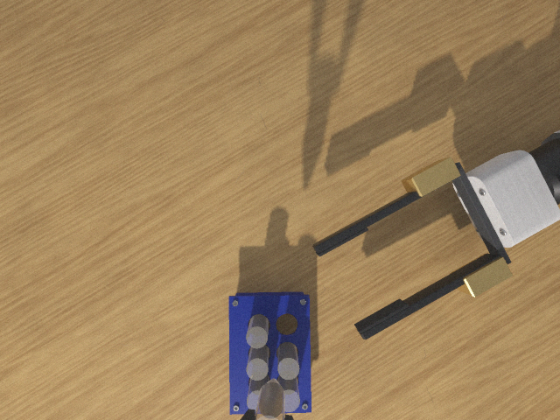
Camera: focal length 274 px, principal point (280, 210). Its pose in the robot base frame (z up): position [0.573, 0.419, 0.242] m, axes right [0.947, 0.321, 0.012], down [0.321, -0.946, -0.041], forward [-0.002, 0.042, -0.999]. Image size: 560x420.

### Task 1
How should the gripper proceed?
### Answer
Swing the held tube's rear end 3 deg right, pivoting on its tip. Move the held tube 11 mm right and 20 mm toward the camera. Then push it straight in.
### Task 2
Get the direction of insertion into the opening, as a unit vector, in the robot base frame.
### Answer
[0.00, 0.00, -1.00]
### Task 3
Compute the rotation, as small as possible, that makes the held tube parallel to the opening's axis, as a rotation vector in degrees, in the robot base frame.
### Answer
[-2, 3, 0]
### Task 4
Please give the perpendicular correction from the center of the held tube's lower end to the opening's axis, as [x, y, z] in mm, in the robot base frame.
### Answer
[3.4, 22.6, 0.0]
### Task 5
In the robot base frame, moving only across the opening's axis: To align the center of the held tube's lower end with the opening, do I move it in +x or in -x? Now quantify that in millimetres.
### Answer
+x, 3 mm
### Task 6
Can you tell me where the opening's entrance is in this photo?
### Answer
(286, 324)
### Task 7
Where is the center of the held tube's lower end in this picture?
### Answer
(273, 381)
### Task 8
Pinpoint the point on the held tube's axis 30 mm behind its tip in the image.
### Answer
(269, 413)
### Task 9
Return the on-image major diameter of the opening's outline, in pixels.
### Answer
22 px
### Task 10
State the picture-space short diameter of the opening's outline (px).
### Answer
22 px
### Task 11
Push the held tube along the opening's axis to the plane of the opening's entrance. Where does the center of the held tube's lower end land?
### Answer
(274, 349)
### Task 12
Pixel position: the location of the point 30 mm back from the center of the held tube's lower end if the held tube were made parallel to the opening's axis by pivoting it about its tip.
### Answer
(273, 413)
